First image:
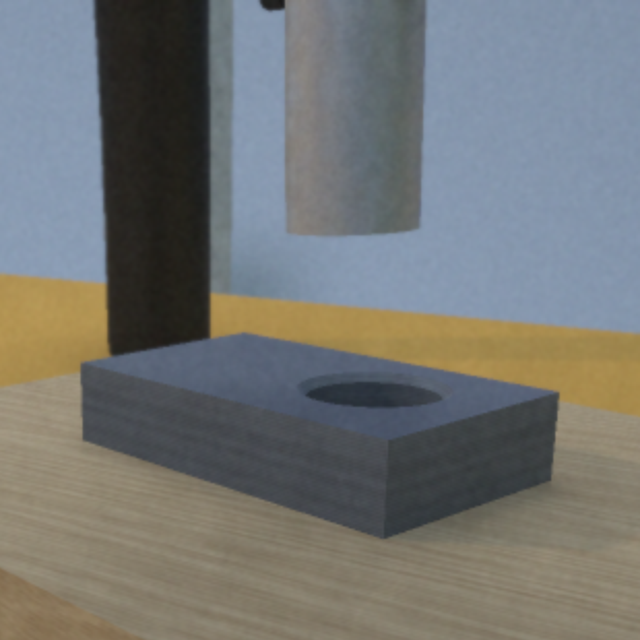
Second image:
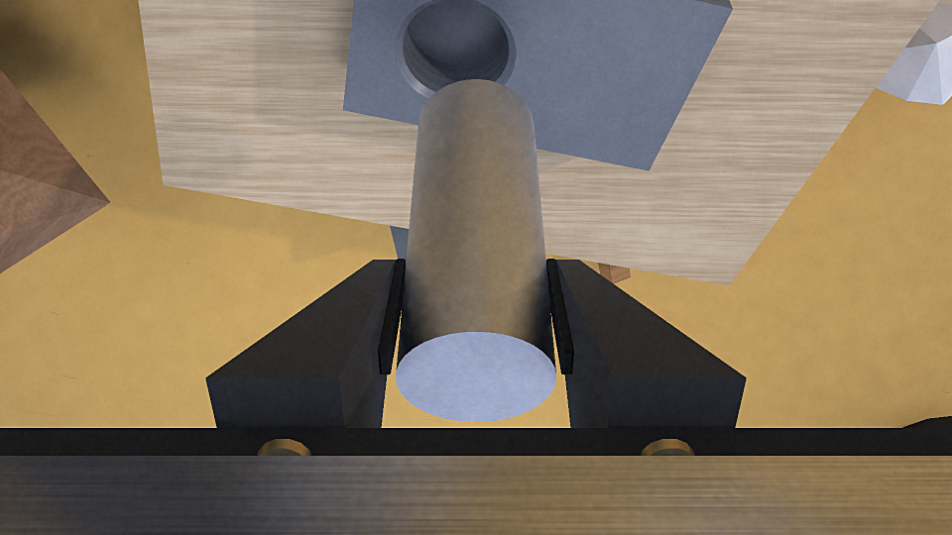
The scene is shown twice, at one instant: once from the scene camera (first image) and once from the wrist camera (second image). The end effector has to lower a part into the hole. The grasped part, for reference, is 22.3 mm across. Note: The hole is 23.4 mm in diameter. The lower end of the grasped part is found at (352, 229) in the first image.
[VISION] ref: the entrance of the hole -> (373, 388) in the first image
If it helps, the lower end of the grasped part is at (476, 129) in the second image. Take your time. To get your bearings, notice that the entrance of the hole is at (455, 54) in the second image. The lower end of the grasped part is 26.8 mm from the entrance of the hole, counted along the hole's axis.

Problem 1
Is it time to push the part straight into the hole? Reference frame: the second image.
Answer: No. Shift the part 5.3 mm left. Then guide it straight in.
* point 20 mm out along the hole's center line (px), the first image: (379, 272)
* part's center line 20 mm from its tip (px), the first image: (353, 104)
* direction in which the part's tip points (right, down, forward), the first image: [0.05, 0.95, 0.30]
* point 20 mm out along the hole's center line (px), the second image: (450, 108)
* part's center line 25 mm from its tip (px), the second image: (476, 219)
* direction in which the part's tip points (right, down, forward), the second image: [0.00, -0.74, 0.68]
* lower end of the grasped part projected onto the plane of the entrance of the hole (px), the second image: (479, 54)
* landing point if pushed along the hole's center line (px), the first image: (346, 385)
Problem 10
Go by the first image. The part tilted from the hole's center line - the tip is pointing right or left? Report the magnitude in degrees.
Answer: 2° right
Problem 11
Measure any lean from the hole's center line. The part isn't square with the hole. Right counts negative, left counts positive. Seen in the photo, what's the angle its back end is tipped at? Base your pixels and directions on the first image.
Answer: 2°
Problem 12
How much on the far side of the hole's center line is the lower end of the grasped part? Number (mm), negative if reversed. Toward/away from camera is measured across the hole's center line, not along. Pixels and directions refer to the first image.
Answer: 2.4
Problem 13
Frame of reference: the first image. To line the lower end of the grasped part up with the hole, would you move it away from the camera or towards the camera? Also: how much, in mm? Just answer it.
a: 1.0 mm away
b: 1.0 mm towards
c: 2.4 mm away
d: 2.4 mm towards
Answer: d
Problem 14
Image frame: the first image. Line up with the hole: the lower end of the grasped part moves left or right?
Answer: right
